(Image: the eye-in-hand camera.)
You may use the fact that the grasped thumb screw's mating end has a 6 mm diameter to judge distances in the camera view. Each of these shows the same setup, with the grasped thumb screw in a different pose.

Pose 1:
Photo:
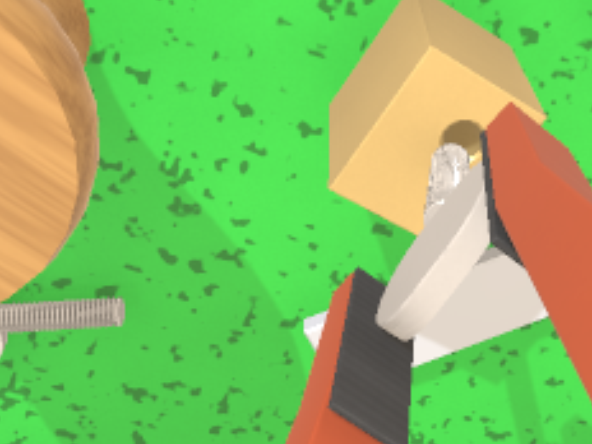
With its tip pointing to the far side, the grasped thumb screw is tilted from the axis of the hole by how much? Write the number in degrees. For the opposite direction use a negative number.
11
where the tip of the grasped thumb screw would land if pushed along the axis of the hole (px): [450, 157]

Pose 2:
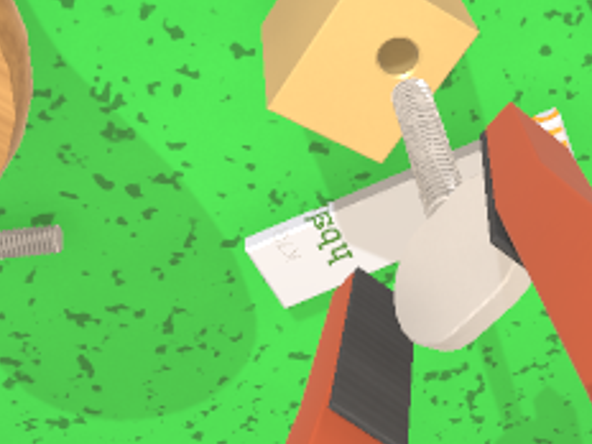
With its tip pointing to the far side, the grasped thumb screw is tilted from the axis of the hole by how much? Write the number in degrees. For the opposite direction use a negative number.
-12
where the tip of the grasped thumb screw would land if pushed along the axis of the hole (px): [398, 57]

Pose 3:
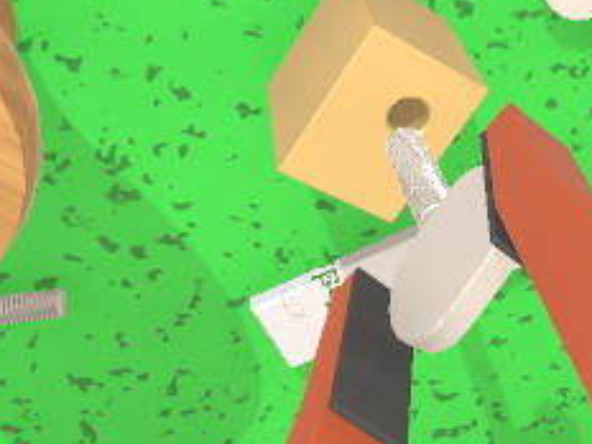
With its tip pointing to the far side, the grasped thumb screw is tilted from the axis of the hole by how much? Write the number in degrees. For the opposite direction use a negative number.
3
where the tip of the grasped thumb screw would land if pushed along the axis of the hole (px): [398, 127]

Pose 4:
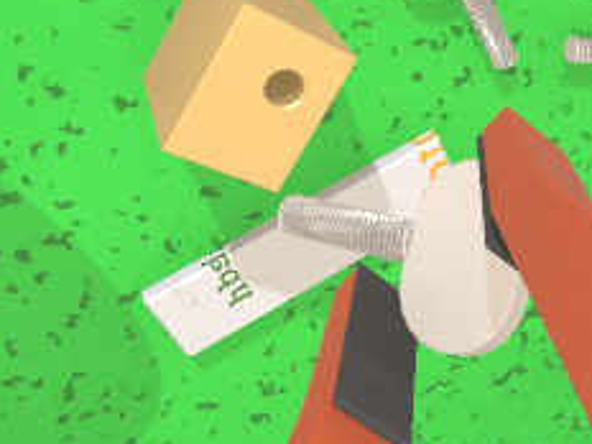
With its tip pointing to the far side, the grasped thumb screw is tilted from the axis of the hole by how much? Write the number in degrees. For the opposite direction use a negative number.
0
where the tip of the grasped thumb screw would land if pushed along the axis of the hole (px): [255, 136]

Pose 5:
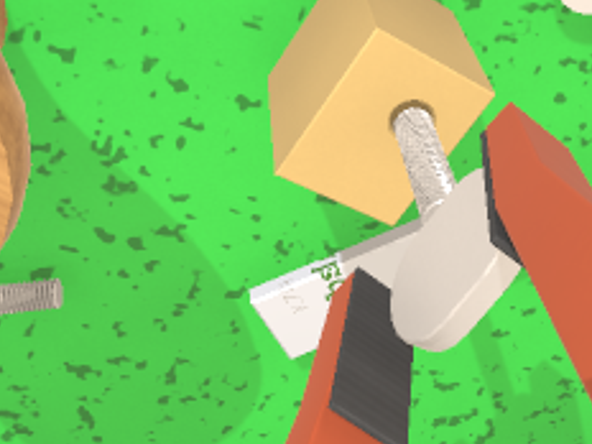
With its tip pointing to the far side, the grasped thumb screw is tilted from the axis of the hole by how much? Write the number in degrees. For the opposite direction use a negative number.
0
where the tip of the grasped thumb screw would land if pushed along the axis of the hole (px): [411, 121]

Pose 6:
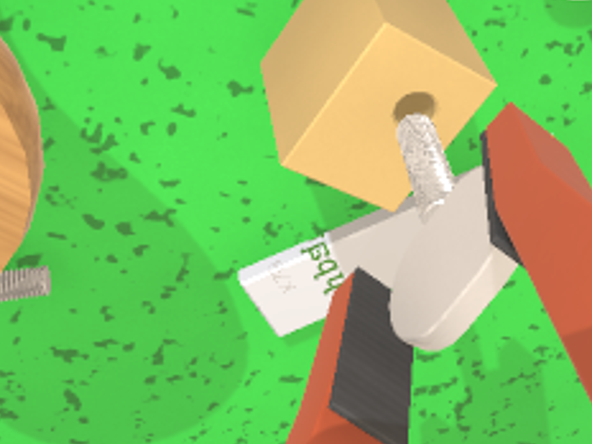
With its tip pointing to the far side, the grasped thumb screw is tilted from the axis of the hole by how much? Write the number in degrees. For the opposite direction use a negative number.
7
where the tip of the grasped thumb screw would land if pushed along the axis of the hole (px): [410, 118]

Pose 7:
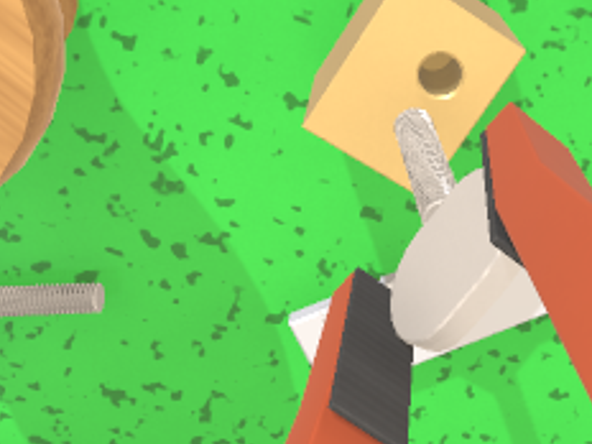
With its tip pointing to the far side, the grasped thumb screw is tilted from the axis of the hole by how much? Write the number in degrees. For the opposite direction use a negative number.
-15
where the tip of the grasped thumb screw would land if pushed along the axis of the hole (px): [412, 122]

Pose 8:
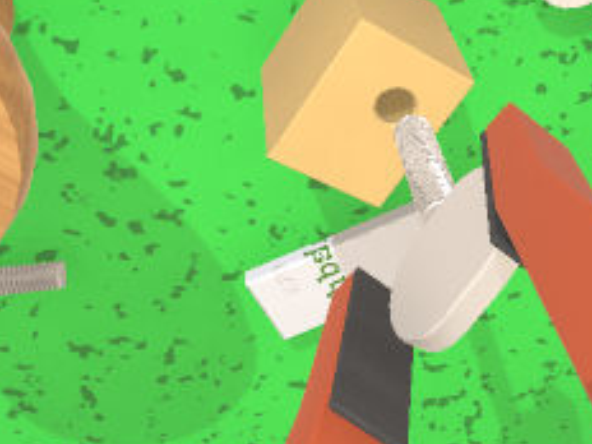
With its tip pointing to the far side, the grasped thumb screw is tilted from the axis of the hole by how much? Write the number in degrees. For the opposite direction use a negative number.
2
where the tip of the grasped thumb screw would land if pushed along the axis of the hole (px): [402, 101]
